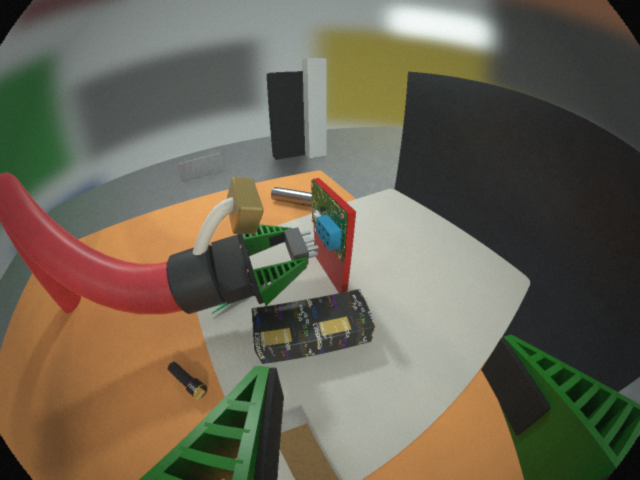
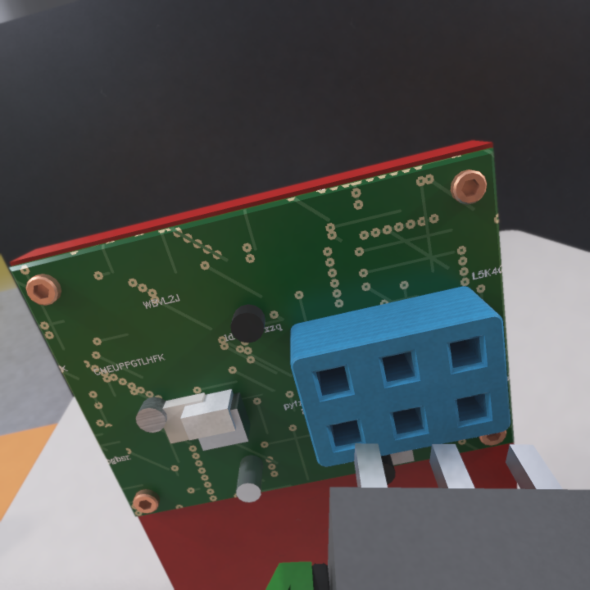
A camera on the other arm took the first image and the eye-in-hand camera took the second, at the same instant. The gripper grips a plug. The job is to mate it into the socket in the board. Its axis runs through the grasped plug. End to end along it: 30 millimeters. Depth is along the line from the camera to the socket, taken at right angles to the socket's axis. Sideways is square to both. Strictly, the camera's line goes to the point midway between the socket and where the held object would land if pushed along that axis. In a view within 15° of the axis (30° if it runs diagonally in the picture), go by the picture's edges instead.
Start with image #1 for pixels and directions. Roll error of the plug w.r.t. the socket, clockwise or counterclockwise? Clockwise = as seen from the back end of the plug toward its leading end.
Clockwise
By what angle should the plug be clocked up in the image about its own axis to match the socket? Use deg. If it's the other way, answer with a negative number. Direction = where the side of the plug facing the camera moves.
13
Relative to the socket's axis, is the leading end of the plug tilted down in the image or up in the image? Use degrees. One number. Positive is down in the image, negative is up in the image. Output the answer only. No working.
1
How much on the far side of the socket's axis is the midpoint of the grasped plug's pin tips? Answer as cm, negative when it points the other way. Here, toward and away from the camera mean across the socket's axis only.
0.5
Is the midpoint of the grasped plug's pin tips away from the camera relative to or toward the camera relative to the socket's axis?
Away
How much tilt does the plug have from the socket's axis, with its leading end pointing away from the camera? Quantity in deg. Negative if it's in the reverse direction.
-3
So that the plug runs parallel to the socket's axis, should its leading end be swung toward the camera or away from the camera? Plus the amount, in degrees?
Away, 3°
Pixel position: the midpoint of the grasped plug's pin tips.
[313, 242]
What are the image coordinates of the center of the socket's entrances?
[322, 233]
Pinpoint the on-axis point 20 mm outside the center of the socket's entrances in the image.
[306, 238]
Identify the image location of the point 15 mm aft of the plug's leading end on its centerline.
[301, 246]
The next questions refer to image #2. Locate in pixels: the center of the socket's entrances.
[404, 396]
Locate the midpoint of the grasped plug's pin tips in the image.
[437, 481]
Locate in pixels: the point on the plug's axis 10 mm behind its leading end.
[457, 536]
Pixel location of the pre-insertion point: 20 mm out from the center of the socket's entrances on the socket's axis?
[439, 480]
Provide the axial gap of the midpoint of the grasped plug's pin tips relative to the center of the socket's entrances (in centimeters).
1.2 cm
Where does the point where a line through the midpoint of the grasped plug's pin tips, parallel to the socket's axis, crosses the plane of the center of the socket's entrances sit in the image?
[417, 432]
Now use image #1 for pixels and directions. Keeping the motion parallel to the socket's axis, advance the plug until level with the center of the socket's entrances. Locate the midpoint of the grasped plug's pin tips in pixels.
[323, 240]
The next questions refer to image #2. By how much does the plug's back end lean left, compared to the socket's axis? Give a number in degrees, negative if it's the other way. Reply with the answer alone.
3
